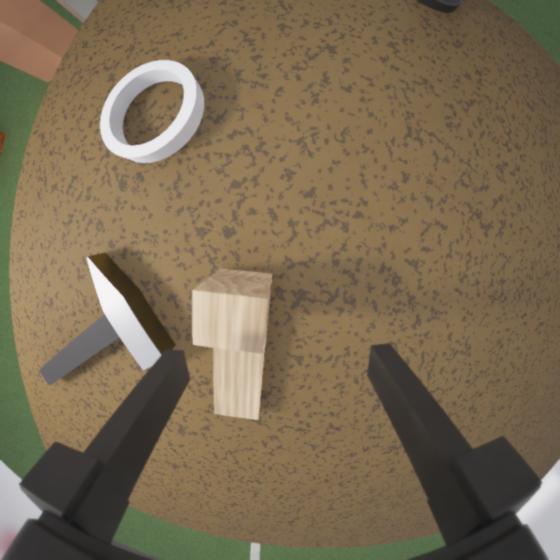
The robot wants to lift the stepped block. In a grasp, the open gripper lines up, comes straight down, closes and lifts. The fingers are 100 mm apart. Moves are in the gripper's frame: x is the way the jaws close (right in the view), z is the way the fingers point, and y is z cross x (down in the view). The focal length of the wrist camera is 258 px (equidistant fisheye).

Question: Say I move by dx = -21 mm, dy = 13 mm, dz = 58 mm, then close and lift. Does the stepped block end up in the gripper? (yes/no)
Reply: no

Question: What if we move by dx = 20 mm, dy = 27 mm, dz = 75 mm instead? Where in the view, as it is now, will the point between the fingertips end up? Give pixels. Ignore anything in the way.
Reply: (303, 345)

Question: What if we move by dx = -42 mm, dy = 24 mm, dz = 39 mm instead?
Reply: (220, 365)

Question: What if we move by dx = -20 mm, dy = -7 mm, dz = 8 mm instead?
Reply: (241, 347)

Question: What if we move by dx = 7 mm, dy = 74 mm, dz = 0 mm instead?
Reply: (291, 452)
